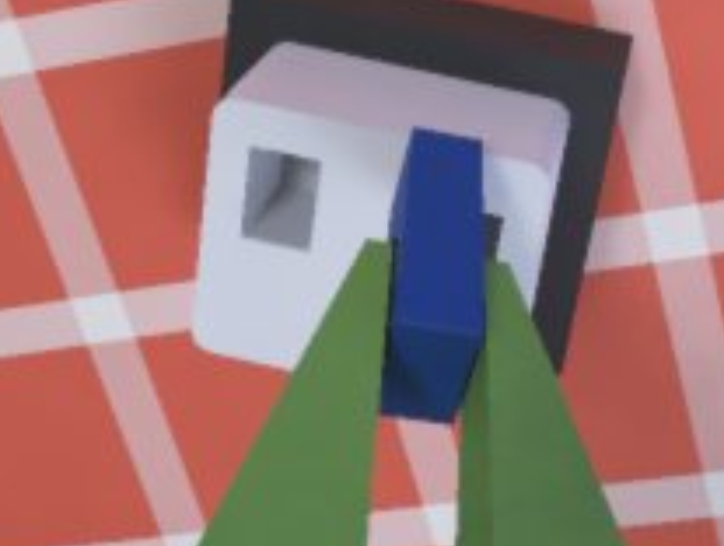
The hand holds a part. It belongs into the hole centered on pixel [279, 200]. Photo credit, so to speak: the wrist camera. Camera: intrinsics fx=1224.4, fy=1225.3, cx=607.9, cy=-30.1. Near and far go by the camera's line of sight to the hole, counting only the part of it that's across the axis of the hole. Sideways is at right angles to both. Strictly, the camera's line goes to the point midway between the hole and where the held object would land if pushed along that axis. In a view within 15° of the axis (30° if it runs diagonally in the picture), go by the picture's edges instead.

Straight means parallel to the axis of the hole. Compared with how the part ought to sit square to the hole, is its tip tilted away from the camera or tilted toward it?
Toward it

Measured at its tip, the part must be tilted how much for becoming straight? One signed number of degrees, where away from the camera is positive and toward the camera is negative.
+2°

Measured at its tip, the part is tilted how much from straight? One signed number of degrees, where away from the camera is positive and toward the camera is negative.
-2°

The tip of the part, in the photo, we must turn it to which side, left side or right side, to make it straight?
right

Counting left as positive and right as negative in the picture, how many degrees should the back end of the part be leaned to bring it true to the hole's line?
14°

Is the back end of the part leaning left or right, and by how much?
Right, 14°

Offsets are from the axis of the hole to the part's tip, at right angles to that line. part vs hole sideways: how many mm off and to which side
17.5 mm, right

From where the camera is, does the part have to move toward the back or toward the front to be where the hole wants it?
back

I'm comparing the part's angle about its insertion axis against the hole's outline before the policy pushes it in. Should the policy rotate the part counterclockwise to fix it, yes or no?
Yes.

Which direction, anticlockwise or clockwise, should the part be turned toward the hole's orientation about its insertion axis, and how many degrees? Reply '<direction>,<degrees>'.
anticlockwise,6

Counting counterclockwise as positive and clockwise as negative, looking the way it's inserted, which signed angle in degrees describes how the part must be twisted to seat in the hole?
6°
